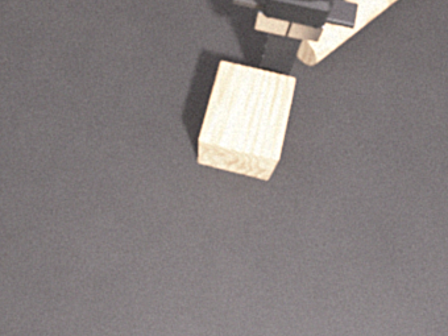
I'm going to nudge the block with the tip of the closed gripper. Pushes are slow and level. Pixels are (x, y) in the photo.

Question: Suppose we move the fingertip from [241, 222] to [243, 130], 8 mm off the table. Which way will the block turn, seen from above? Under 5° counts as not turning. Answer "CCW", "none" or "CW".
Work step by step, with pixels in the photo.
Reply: In the photo, it goes mostly up.
The center of mass is at [244, 122]. Projected to the push's height, it's at [242, 131].
The push's line passes through the center of mass.
Pushing up, through the center of mass, slides it with almost no turn.
Answer: none
